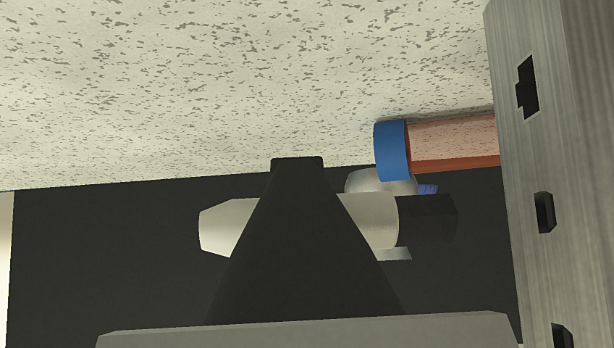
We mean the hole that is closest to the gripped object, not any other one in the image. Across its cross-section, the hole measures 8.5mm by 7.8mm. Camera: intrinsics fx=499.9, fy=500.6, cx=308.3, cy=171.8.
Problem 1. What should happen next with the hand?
Tilt the gripped object's tail end 4 degrees away from the camera, pivoting on its leading end. Twist it 36 degrees clockwise, as seen from its tail end. Shift the gripped object 0.9 mm away from the camera. Then slide it straight in.

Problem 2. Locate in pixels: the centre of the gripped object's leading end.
x=451, y=216

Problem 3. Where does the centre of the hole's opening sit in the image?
x=545, y=211

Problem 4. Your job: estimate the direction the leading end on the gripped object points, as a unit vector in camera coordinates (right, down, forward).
[1.00, -0.05, 0.09]

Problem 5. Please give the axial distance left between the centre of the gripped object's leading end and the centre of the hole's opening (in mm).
19.4

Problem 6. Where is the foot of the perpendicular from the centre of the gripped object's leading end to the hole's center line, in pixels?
x=449, y=216

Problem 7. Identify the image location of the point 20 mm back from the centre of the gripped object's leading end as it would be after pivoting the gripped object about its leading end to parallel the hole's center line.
x=350, y=221

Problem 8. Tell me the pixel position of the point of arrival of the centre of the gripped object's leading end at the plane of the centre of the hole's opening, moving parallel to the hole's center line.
x=547, y=211
